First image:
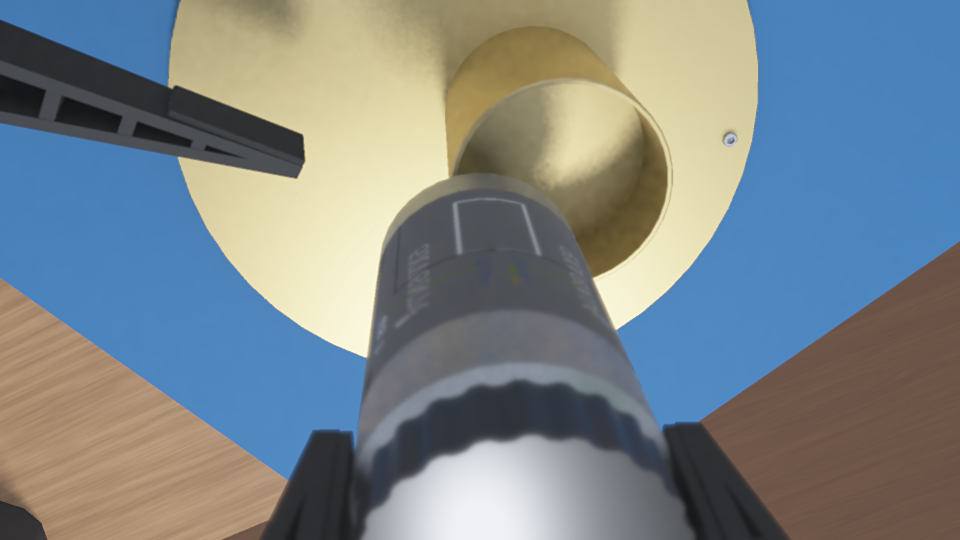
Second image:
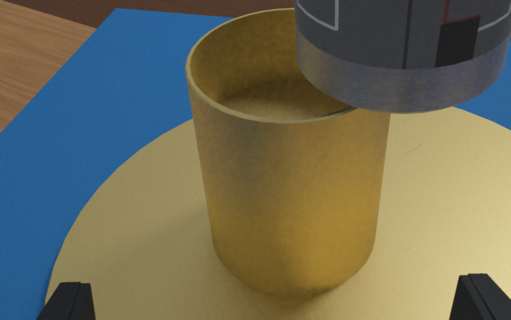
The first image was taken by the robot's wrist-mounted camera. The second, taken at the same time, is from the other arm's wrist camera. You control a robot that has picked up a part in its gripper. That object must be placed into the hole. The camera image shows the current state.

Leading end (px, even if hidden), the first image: (478, 264)
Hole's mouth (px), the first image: (561, 191)
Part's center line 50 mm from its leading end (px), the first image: (495, 380)
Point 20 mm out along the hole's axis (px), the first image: (576, 225)
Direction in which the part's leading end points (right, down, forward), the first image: [-0.06, -0.43, 0.90]
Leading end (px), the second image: (396, 57)
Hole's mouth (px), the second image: (289, 57)
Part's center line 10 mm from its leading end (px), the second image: (399, 19)
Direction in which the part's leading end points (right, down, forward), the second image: [0.09, 0.74, 0.67]
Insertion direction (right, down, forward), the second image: [0.06, 0.75, 0.66]
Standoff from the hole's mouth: 3.1 mm
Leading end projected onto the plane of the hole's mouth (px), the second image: (395, 68)
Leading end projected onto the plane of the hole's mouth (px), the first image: (477, 258)

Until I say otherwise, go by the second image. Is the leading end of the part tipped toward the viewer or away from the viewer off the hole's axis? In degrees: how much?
Away, 0.8°

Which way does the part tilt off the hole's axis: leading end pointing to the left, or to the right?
Right

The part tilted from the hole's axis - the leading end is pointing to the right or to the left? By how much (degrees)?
Right, 1.7°

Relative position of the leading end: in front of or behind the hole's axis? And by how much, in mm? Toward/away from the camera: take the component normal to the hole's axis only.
In front, 4.1 mm

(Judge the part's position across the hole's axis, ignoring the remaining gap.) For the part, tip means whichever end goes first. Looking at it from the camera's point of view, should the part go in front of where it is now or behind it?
behind

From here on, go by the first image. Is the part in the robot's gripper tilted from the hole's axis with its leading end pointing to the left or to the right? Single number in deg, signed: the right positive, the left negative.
-0.9
